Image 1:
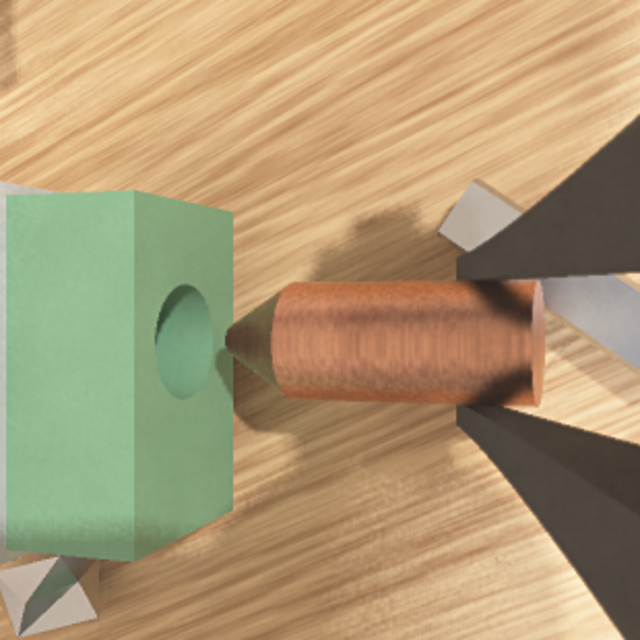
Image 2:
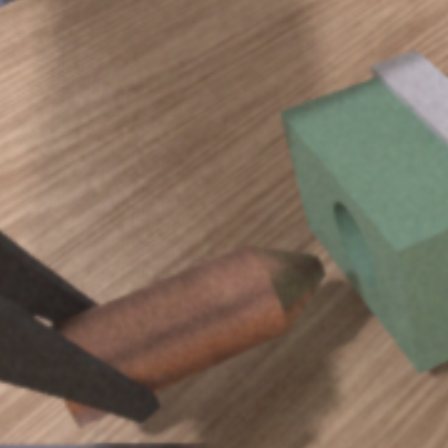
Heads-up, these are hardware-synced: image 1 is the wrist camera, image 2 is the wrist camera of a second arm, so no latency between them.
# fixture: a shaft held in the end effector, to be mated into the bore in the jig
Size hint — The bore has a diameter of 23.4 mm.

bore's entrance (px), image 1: (185, 341)
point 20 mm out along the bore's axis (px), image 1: (276, 342)
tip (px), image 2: (320, 265)
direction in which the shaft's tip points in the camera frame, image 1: [-0.96, 0.00, 0.27]
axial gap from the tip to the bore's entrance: 9.6 mm
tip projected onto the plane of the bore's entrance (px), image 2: (356, 250)
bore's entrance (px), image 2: (354, 245)
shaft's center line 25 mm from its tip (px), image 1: (348, 341)
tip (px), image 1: (231, 339)
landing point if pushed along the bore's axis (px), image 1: (188, 339)
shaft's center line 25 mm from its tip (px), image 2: (221, 308)

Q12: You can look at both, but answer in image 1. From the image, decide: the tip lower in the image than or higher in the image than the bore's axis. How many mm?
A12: 0.5 mm higher

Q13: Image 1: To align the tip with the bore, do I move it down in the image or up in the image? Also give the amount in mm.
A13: 0.5 mm down
